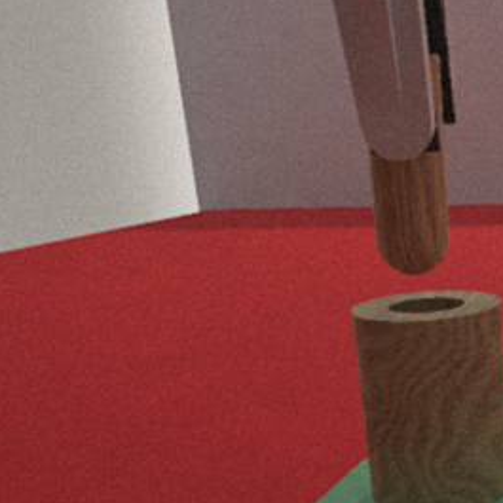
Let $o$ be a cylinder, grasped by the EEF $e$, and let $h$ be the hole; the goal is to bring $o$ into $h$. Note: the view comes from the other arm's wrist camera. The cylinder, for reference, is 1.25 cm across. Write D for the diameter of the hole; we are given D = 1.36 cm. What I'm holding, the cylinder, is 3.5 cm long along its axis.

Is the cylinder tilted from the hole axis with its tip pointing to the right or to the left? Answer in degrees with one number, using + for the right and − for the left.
-1.0
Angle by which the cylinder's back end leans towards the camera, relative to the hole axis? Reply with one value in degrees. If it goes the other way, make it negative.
4.2
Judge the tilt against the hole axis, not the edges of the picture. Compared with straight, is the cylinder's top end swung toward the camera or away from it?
The top end is swung toward the camera.
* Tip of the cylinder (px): (415, 273)
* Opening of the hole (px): (426, 305)
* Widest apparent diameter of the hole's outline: 77 px
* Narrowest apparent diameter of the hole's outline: 15 px
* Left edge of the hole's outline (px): (387, 308)
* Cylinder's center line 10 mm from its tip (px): (411, 215)
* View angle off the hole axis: 79.1°
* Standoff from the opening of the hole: 0.58 cm
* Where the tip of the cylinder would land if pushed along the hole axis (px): (418, 306)
